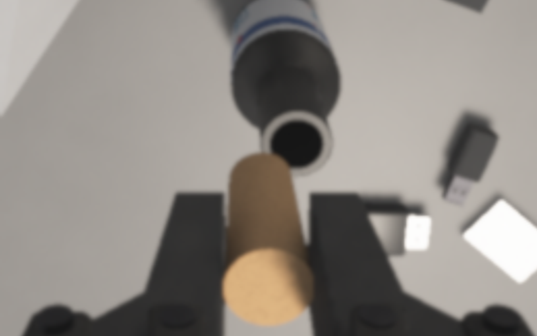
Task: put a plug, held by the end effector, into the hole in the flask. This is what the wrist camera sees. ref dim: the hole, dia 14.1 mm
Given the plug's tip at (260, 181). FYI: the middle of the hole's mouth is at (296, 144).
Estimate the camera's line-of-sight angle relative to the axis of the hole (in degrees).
24

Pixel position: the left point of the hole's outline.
(269, 147)

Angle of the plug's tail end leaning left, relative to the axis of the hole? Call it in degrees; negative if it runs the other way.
0

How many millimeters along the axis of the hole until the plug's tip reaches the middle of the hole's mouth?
42.1 mm

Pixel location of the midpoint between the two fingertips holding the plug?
(266, 243)

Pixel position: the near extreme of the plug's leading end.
(256, 152)

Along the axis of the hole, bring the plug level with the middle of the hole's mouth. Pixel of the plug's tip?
(256, 108)

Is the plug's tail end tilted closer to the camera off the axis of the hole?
No

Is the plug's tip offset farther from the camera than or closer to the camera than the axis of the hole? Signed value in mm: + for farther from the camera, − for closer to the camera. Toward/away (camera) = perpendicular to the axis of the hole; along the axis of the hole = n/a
-11.2

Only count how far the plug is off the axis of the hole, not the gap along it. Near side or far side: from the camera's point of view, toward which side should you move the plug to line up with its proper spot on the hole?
Far side

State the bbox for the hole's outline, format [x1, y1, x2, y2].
[269, 119, 323, 169]

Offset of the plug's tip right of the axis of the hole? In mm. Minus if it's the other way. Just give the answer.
-9.2
